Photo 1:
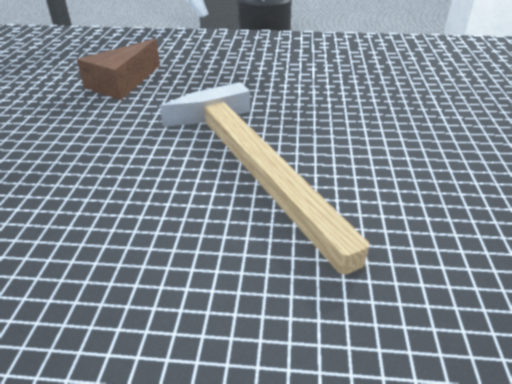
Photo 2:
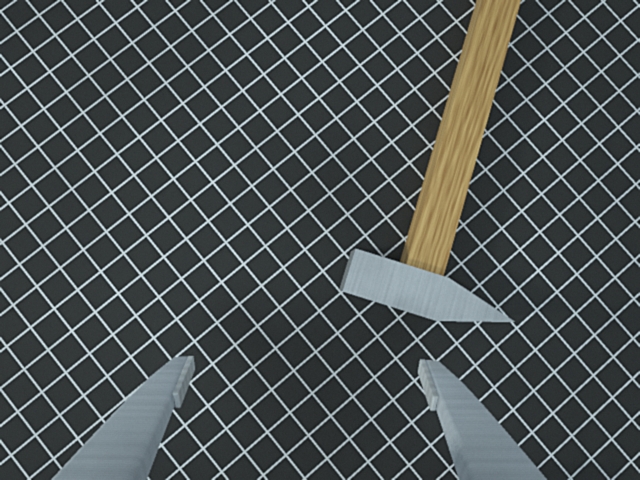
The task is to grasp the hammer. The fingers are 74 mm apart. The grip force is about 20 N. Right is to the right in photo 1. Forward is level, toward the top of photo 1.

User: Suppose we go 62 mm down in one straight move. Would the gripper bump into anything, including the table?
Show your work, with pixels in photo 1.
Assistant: Path of the gripper's tip: [236, 7] to [238, 68]
Height above the table: 89 mm to 26 mm
Nothing is in the way.
Answer: No.
